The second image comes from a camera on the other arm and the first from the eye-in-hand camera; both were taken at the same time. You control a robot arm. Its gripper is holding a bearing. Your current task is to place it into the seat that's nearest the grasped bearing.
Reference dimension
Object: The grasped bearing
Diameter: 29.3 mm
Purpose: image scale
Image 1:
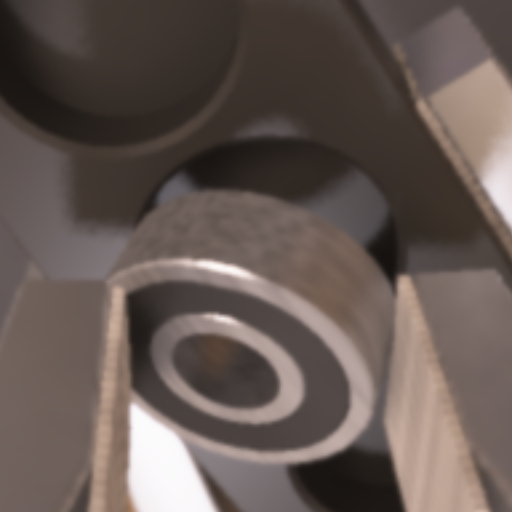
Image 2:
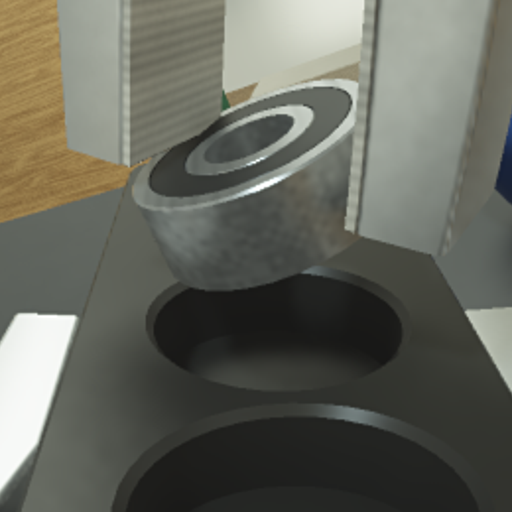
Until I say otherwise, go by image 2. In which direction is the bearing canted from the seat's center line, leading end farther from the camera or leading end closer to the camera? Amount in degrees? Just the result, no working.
Farther, 5 degrees
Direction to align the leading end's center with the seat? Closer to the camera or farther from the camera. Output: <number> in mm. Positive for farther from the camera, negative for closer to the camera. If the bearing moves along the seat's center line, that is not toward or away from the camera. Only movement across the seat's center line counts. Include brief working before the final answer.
Image 2: leading end at [283, 214], seat at [278, 317]
Image 1: leading end at [259, 299], seat at [269, 261]
Let g be the gap along the axis, d the offset away from image 2's camera, and s the offset to the right in image 2
s ≈ 0.2 mm
In image 2 it looks 12.1 mm out along the axis: 0.87 g + 0.48 d = 12.1
In image 1 it looks 4.0 mm out along the axis: 0.49 g - 0.78 d - 0.39 s = 4.0
Solving: g = 12.5 mm, d = 2.6 mm
=> -2.6
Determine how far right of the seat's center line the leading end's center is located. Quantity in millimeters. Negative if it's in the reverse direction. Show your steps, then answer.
Leading end at [283, 214], seat at [278, 317]
Gap along the axis ≈ 12.4 mm
Pushed straight in, it lands at [280, 307]
Its miss has a component of 1.4 px right
Scale that way ≈ 8.3 px/mm
Offset = 1.4 / 8.3 = 0.2 mm
=> 0.2
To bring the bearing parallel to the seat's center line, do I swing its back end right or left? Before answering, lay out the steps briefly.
Leading end at [283, 214]
10 mm back along its center line: [250, 141]
If it were straight, that would be at [284, 132]
The difference has a component of 34.4 px left
At about 8.84 px/mm, that's 34.4 / 8.84 = 3.9 mm
Its back end leans asin(3.9 / 10) = 23° that way, so its leading end points right
=> Right
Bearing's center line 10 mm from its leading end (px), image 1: [226, 369]
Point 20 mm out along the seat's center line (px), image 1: [269, 359]
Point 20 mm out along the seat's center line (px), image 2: [282, 159]
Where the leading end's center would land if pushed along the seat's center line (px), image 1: [260, 243]
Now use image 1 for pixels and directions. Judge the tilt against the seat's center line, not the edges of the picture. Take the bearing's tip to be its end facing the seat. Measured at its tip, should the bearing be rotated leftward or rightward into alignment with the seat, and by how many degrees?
Leftward, 18°
